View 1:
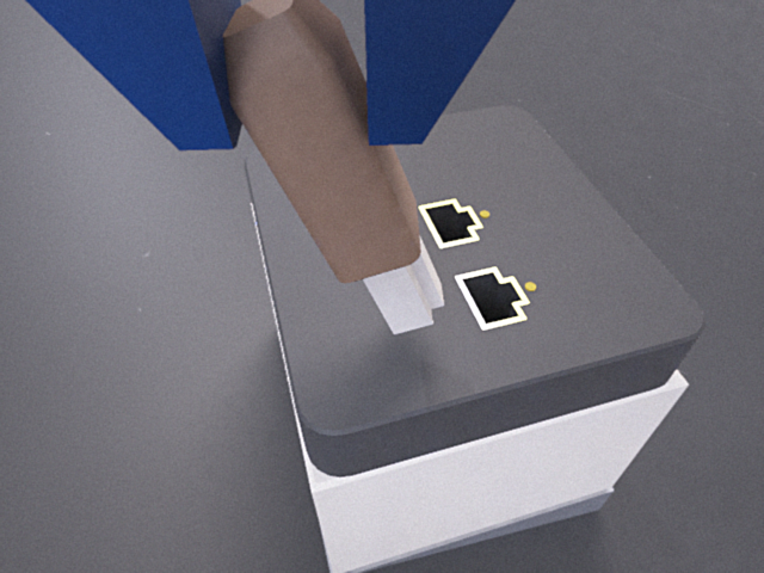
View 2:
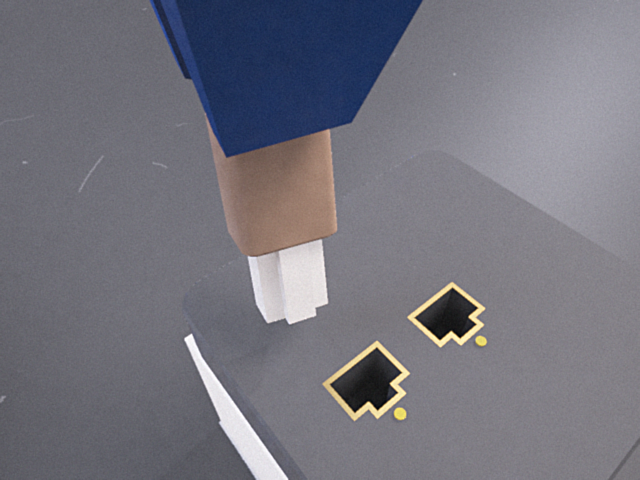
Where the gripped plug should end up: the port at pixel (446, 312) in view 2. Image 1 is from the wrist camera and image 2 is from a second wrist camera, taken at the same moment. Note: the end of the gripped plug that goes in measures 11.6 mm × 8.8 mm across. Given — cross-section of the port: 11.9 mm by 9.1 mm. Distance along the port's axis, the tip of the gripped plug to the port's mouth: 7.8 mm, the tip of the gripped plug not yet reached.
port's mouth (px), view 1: (448,222)
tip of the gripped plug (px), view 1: (411,304)
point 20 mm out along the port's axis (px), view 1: (456,142)
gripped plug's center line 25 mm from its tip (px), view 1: (353,188)
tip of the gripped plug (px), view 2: (291,304)
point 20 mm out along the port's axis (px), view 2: (469,248)
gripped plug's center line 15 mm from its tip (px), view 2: (281,232)
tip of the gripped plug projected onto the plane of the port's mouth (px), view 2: (294,327)
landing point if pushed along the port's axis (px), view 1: (410,332)
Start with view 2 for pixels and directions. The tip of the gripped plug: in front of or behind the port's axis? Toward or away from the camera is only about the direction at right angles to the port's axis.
in front
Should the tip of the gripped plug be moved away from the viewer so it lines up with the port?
yes
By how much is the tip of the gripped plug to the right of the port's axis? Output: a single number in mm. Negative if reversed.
-29.5
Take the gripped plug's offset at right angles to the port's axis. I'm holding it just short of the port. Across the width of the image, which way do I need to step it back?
To the right.
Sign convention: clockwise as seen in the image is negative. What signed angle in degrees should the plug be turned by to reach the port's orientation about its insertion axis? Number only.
14
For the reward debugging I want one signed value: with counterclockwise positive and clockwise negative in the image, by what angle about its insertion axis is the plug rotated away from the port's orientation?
-14°
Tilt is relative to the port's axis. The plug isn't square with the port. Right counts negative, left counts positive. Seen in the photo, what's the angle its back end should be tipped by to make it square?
-8°
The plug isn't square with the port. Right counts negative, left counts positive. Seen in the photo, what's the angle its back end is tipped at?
8°
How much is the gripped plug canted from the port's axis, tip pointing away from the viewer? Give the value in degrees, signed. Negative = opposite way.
-20
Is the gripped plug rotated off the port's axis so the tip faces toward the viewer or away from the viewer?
toward
